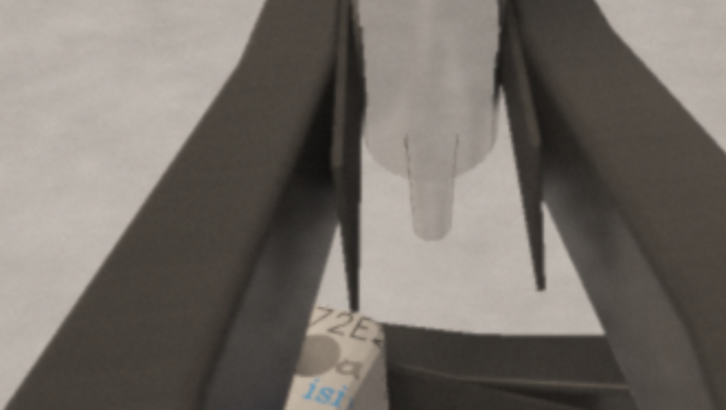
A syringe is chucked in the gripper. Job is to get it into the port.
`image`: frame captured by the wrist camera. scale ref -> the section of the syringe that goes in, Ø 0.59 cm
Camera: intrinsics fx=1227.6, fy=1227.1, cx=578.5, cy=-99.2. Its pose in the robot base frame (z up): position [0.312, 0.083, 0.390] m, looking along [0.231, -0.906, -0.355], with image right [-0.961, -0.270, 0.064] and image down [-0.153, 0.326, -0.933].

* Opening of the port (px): x=312, y=355
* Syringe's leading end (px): x=432, y=224
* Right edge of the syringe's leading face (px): x=451, y=221
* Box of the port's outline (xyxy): [283, 334, 341, 377]
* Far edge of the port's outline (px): x=312, y=334

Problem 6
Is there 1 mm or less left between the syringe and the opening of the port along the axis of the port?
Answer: No
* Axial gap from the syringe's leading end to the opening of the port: 16.1 mm
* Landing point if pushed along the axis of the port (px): x=435, y=326

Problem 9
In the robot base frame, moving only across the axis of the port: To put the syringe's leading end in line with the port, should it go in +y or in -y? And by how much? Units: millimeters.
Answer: +y, 8.8 mm

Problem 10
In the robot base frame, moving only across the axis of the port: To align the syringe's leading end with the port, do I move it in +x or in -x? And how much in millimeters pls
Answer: +x, 12.4 mm

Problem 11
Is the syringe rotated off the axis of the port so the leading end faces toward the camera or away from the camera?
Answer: Away

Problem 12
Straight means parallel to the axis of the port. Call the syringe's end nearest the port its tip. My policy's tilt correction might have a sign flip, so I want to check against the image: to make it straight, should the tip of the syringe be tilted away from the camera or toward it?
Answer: The tip should be tilted toward the camera.

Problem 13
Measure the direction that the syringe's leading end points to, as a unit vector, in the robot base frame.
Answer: [0.11, -0.35, -0.93]

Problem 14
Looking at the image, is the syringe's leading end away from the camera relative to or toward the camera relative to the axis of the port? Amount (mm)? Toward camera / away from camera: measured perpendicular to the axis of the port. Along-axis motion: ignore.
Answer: Away, 2.3 mm

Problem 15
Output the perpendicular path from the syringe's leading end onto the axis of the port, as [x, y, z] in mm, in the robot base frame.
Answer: [12.4, 8.8, -0.9]

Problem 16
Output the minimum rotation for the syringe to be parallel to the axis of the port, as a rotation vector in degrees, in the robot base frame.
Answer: [16, 7, -1]

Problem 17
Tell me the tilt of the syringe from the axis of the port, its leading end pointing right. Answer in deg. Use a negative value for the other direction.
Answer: 0
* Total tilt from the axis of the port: 17 deg
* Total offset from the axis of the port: 15.2 mm
